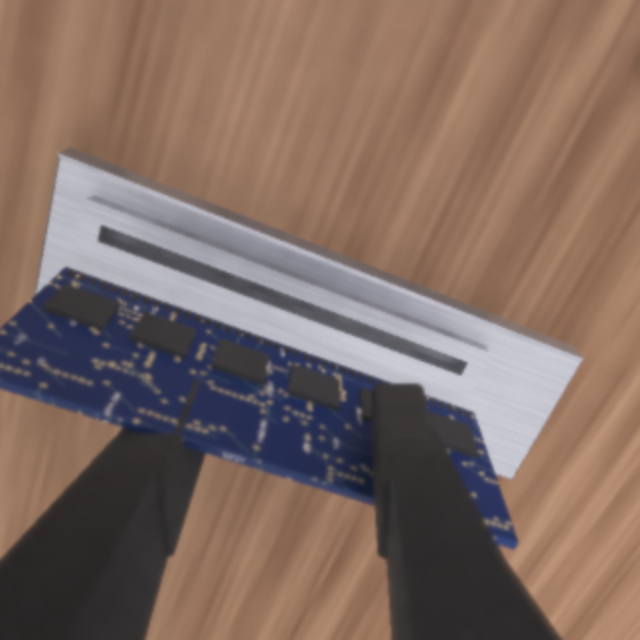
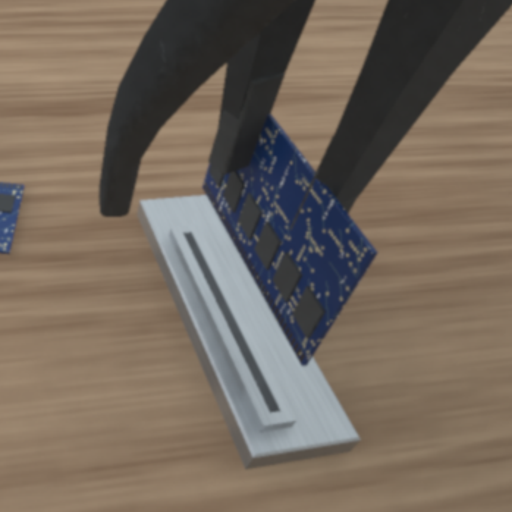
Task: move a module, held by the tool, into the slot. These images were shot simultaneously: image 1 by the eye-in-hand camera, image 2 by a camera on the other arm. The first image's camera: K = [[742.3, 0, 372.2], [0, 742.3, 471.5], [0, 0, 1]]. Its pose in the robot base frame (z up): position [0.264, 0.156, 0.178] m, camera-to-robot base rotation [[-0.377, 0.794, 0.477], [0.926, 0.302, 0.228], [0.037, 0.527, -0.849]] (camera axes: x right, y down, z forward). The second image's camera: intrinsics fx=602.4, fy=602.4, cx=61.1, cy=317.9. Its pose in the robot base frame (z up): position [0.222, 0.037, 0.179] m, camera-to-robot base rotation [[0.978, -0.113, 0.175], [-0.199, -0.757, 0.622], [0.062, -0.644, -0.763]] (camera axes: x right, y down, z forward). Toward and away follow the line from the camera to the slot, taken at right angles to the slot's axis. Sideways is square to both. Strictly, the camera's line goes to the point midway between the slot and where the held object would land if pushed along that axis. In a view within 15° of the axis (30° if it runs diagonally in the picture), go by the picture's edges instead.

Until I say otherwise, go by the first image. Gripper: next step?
It's lined up and straight, so guide it straight in.

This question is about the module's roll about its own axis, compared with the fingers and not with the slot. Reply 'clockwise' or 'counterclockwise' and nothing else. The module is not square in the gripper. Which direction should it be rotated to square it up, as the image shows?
counterclockwise

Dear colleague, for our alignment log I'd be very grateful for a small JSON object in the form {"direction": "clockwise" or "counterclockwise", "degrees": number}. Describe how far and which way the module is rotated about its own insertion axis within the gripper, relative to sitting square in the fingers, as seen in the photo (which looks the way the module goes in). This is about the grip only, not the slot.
{"direction": "clockwise", "degrees": 20.1}
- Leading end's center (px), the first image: [282, 347]
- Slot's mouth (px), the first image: [292, 305]
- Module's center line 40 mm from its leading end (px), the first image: [266, 446]
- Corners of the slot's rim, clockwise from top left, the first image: [100, 224], [468, 362], [461, 375], [97, 241]
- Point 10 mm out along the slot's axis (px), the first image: [290, 320]
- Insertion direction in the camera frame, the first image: [-0.04, -0.53, 0.85]
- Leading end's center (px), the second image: [247, 265]
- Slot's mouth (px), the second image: [225, 311]
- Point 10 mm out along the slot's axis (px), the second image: [233, 293]
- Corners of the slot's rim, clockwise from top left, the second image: [182, 232], [191, 231], [280, 411], [270, 412]
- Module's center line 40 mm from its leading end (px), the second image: [288, 167]
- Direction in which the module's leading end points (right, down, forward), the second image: [-0.06, 0.65, 0.76]
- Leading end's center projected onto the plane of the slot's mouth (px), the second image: [227, 312]
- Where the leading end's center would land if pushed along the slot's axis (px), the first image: [289, 306]
